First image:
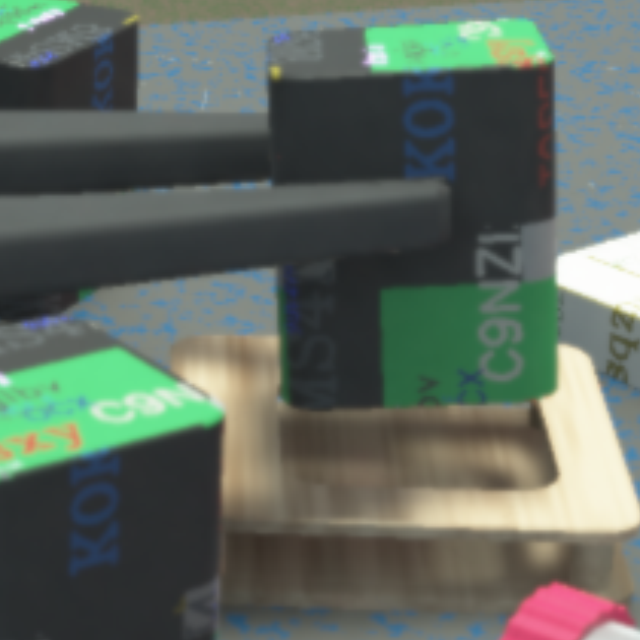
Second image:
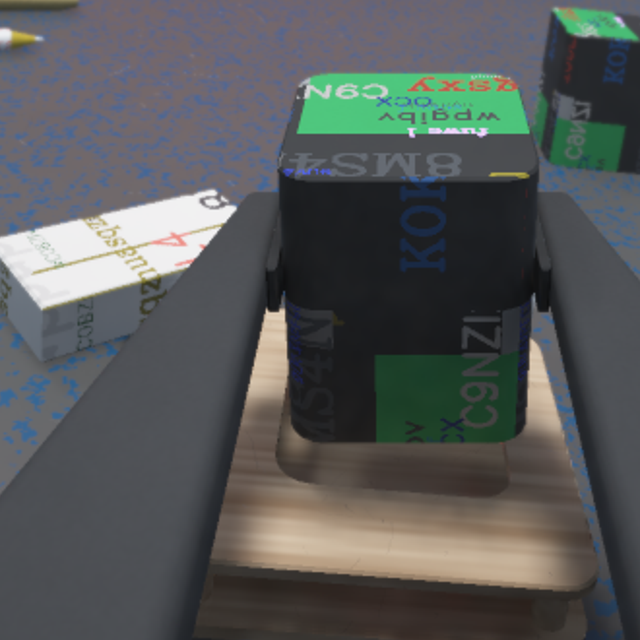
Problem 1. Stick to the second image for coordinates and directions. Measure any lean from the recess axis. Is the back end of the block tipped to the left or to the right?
left
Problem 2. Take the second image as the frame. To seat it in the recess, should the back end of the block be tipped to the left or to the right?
right
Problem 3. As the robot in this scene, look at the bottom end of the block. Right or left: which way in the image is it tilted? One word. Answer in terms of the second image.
right
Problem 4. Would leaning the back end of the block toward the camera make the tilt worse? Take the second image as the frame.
Yes
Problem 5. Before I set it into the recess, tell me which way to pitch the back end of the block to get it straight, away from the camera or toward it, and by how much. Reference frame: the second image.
Away from the camera by 5°
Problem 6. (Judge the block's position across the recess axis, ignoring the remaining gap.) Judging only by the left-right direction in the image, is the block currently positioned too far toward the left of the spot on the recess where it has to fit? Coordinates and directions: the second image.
No
